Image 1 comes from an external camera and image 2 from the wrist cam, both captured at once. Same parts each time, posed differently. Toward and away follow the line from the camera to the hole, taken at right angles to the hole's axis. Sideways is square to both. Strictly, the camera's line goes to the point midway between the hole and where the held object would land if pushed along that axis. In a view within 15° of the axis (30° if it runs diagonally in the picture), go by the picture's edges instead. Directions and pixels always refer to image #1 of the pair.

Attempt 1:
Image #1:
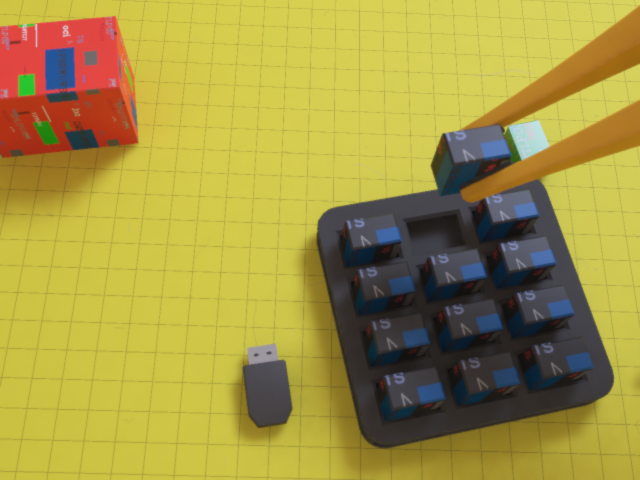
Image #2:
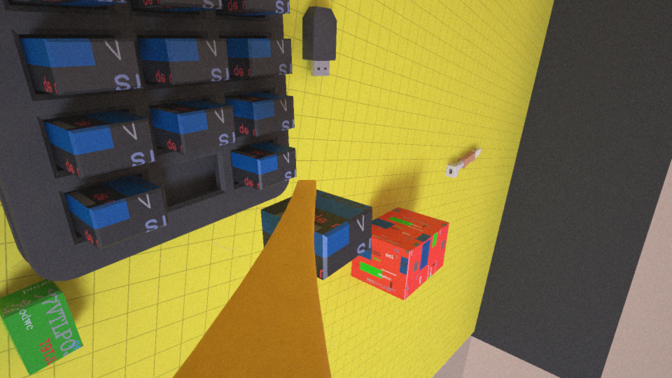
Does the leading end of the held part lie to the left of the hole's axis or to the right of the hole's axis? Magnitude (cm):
0.00 cm
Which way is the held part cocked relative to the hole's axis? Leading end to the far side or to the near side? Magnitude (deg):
0.0°
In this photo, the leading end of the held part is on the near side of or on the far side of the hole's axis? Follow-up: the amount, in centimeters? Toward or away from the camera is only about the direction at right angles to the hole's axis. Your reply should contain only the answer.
0.00 cm
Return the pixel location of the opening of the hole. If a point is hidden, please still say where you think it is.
(436, 232)
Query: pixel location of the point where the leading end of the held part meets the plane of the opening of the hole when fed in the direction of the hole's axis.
(436, 232)

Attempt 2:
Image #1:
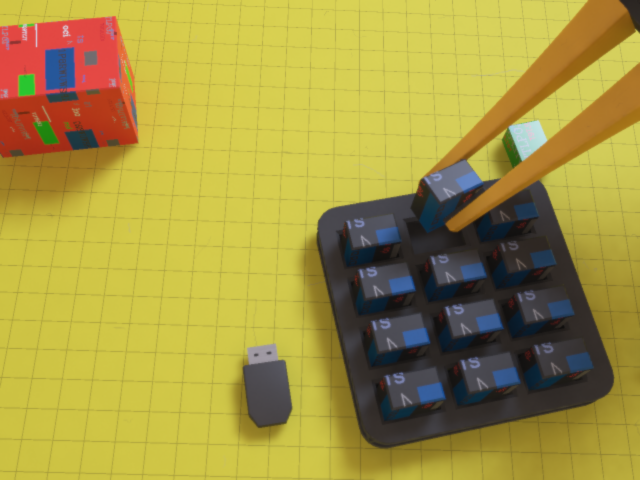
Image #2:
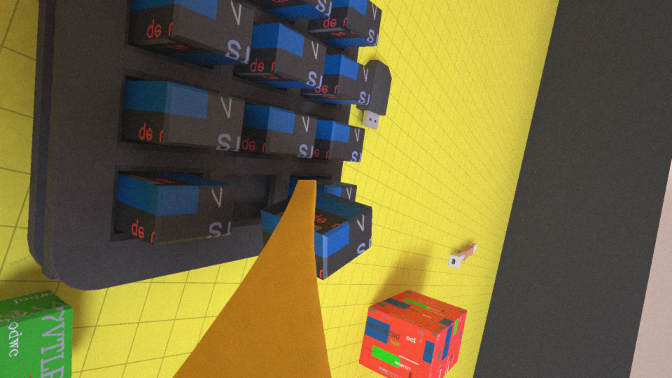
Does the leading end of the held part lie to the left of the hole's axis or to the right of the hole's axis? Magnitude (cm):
0.29 cm left
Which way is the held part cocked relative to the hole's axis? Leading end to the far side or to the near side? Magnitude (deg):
4.6° to the near side
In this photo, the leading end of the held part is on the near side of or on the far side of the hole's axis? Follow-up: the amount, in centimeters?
0.23 cm to the far side
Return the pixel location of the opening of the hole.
(436, 232)
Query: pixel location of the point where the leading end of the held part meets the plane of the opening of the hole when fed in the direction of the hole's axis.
(432, 226)

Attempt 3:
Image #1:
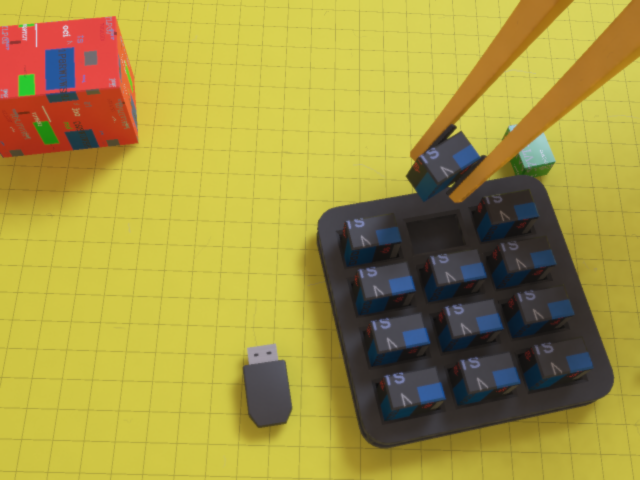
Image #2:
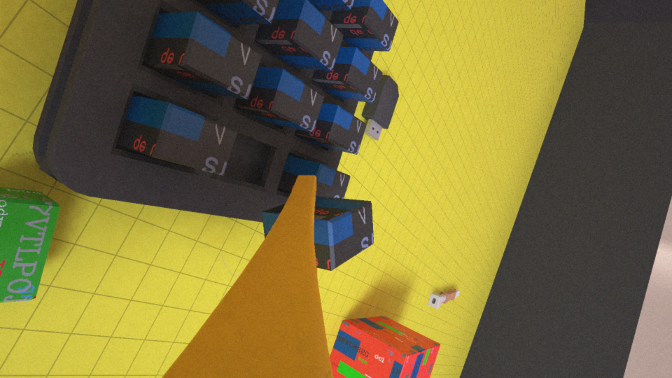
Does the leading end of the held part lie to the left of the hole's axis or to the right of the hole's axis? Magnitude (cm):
1.14 cm left
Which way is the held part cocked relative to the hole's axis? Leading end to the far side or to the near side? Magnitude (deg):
7.9° to the far side
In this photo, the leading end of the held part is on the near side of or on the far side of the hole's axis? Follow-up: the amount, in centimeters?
1.37 cm to the far side
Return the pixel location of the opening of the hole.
(436, 232)
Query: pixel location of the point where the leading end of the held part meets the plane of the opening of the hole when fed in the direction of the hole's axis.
(424, 201)

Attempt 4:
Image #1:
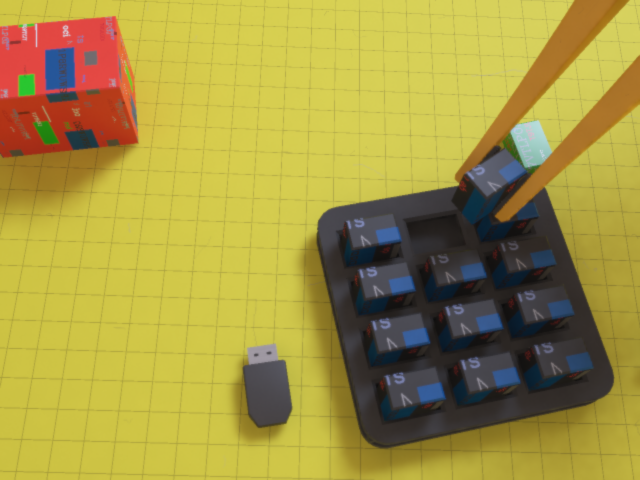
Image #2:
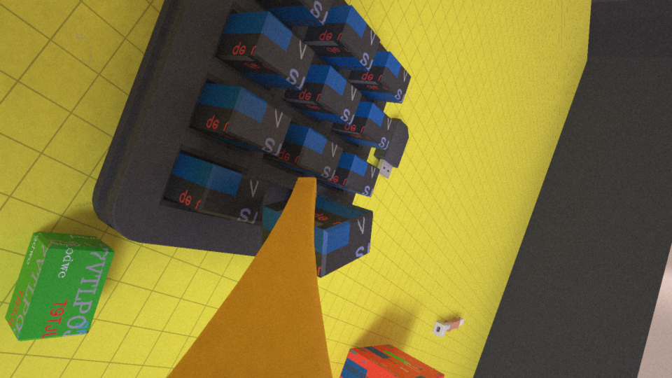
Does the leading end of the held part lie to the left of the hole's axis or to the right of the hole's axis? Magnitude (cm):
1.22 cm right
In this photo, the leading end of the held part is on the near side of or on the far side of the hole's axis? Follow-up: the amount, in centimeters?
1.27 cm to the far side
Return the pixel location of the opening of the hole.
(436, 232)
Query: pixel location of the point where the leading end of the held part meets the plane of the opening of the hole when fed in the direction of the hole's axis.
(468, 223)

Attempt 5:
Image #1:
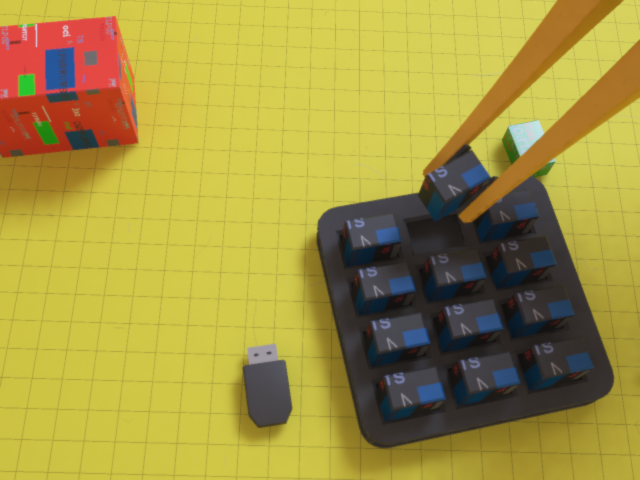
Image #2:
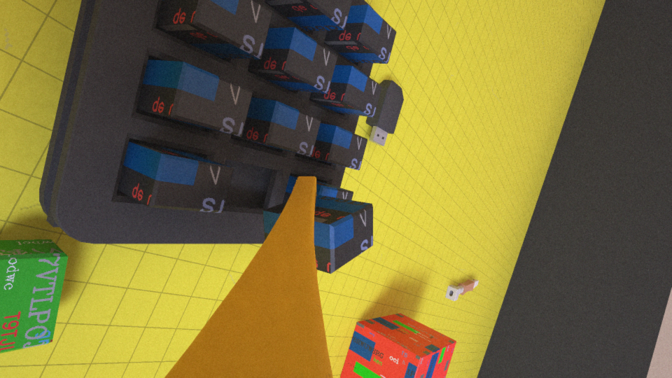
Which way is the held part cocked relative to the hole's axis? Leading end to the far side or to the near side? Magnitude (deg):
7.7° to the far side
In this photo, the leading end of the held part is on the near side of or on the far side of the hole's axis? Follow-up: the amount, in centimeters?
0.67 cm to the far side
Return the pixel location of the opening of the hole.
(436, 232)
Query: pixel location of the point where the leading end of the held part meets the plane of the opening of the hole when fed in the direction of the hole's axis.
(437, 219)

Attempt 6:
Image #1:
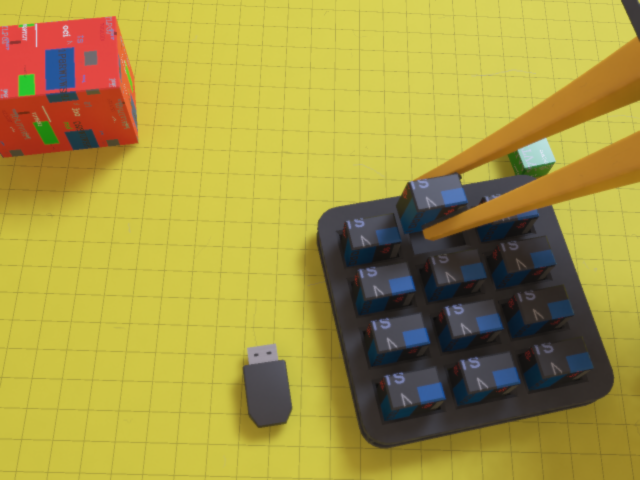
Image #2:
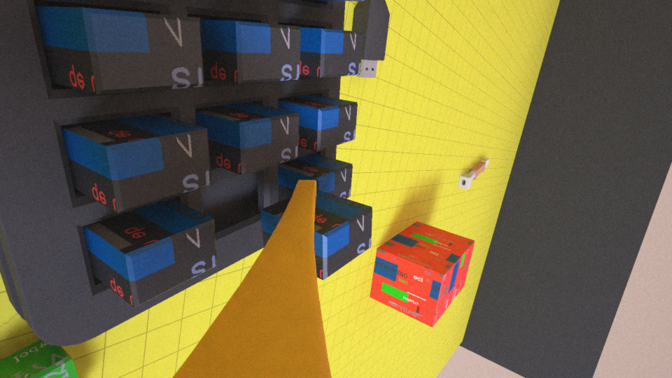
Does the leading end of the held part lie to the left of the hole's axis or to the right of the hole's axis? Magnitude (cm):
0.91 cm left
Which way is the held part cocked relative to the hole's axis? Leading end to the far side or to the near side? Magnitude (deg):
0.2° to the far side
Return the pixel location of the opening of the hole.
(436, 232)
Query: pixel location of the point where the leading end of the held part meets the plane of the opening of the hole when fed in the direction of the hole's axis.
(418, 229)
